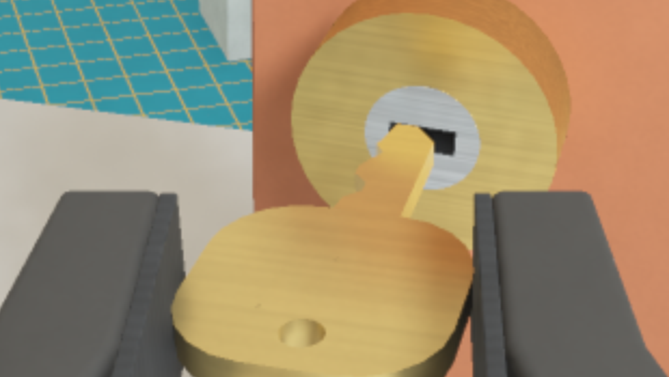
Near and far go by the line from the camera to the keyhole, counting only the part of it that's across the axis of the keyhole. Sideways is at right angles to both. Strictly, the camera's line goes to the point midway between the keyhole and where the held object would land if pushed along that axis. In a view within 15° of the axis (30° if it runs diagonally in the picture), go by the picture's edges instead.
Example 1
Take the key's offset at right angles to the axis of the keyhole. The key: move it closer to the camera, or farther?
Farther
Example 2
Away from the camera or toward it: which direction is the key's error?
Toward the camera.
